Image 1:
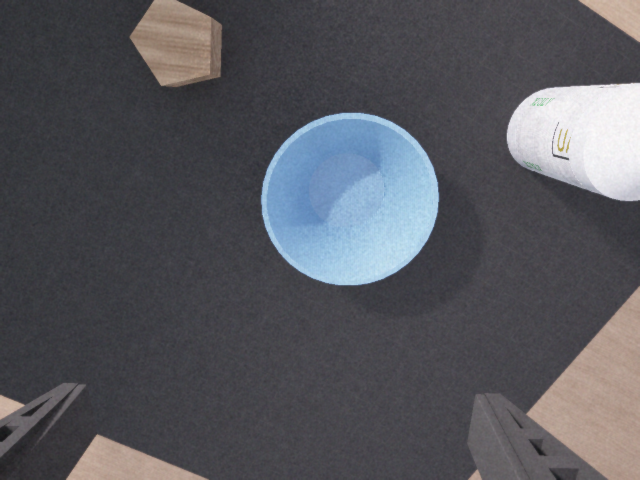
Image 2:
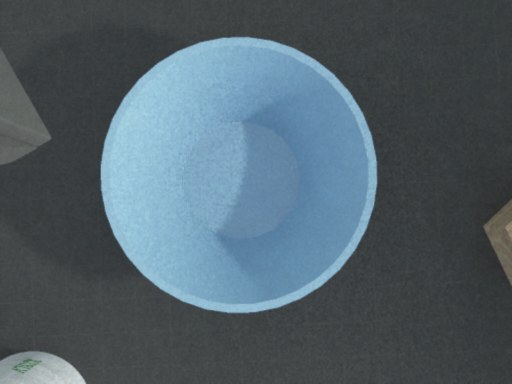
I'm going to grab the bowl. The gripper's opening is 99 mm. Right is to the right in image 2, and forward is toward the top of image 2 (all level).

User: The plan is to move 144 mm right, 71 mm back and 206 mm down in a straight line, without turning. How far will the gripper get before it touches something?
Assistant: All the way
